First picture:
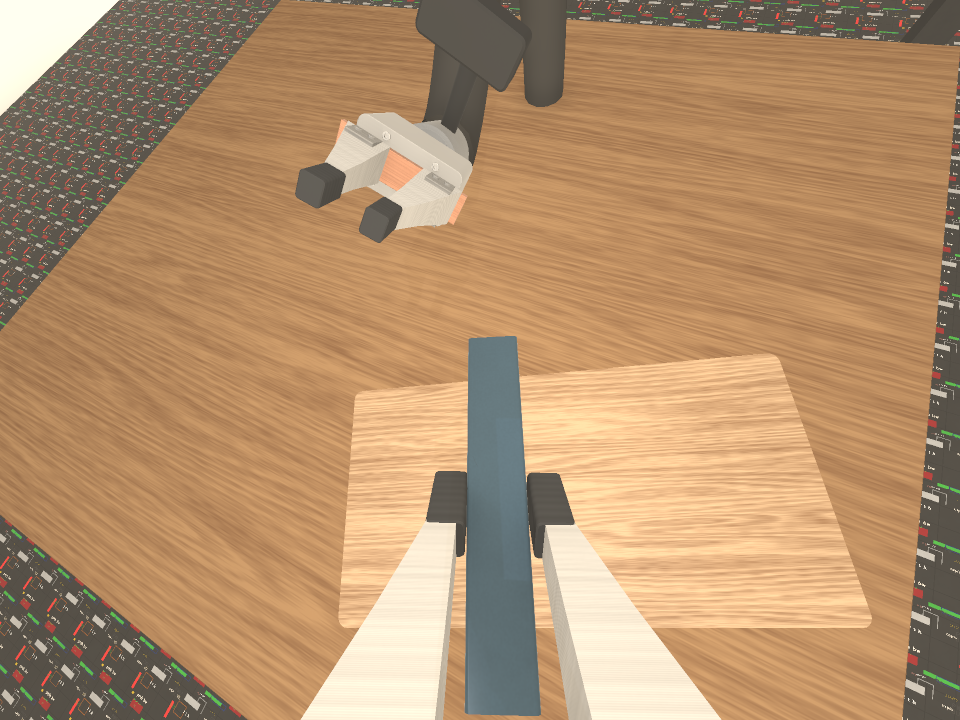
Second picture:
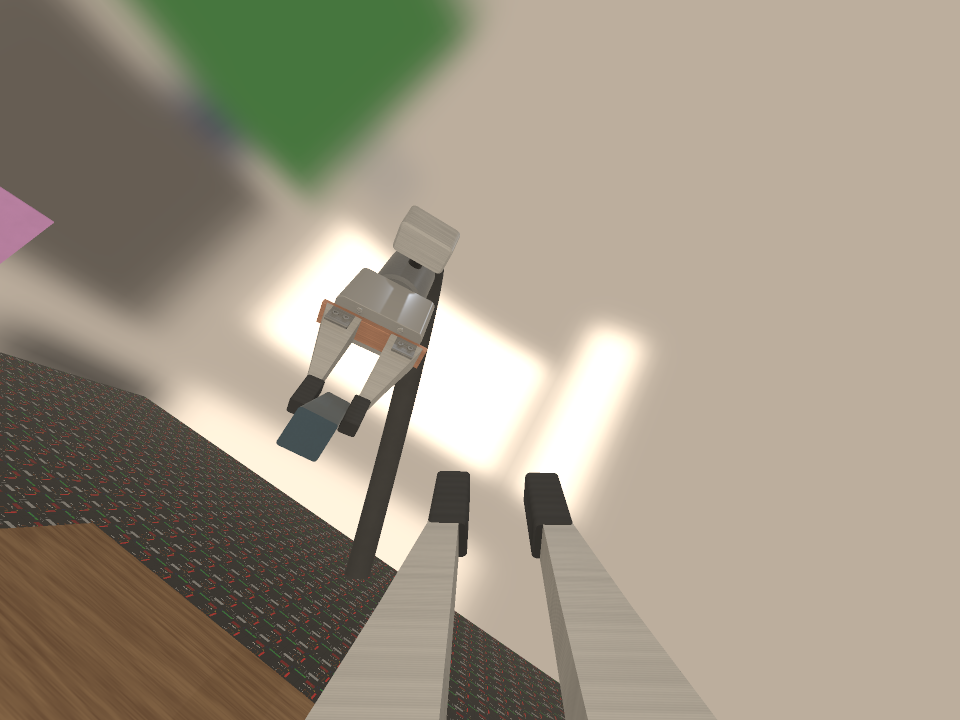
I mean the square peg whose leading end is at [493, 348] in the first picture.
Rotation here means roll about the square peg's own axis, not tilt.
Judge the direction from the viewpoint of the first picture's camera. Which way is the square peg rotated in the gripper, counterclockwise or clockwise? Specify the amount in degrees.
5° counterclockwise
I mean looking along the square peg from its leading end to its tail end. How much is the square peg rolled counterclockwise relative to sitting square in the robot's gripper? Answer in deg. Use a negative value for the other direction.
-5
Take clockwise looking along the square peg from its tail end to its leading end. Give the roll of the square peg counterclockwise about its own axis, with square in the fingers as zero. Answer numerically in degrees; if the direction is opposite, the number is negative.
5
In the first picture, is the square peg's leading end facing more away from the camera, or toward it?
Away
